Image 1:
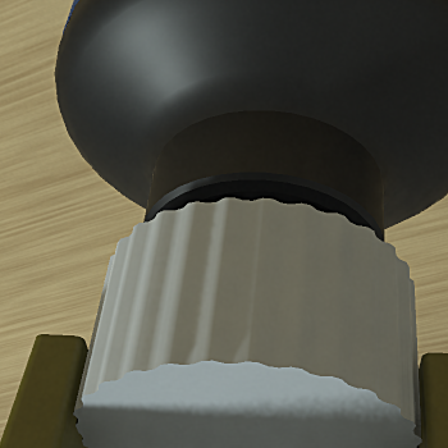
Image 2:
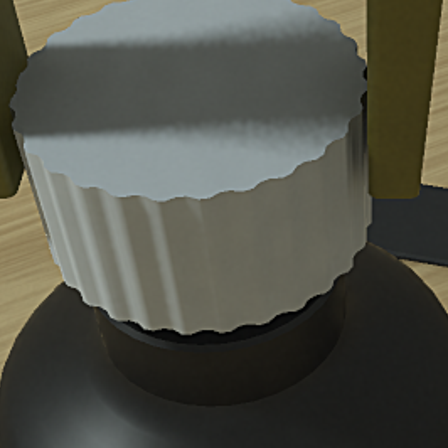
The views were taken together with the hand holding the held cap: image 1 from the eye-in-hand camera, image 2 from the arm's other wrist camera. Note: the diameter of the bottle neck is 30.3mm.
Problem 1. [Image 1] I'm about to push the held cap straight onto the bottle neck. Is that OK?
Yes. It's lined up and straight, so push it straight on.
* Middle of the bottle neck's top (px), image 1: (262, 251)
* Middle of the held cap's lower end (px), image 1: (261, 289)
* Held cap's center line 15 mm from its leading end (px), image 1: (249, 411)
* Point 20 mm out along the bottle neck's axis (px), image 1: (249, 408)
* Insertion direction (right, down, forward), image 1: [0.05, -0.71, 0.70]
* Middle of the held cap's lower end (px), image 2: (211, 215)
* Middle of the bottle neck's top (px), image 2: (215, 252)
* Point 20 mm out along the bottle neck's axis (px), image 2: (194, 114)
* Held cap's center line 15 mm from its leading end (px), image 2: (194, 108)
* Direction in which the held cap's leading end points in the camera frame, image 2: [0.01, 0.66, 0.75]
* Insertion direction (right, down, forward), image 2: [0.00, 0.66, 0.75]
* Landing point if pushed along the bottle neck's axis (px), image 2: (217, 250)
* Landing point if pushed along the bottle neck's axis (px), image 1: (264, 250)
